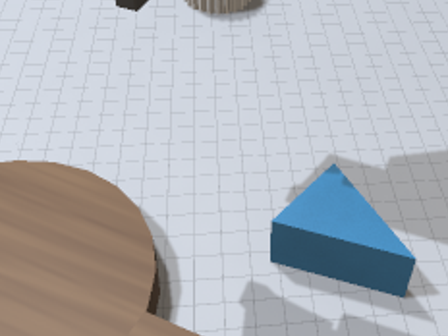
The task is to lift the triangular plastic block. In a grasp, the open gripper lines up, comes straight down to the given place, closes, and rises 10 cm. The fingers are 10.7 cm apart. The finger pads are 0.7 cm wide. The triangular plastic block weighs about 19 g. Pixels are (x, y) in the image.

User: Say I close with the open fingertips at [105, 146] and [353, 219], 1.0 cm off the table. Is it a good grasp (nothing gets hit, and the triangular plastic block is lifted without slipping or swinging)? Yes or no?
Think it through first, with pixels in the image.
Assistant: Way in: a finger hits the triangular plastic block at [357, 205].
Answer: No
